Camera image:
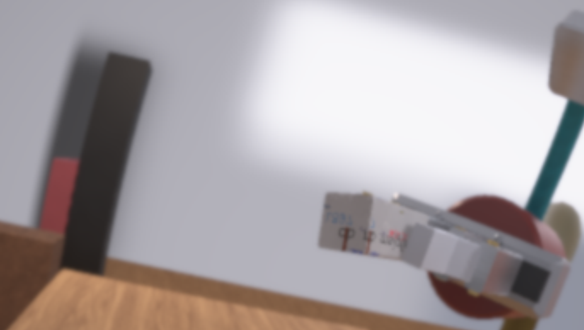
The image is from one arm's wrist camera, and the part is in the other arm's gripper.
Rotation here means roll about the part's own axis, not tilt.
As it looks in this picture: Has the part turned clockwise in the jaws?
no

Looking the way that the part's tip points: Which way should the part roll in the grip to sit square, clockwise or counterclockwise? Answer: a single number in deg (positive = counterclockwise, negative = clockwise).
14
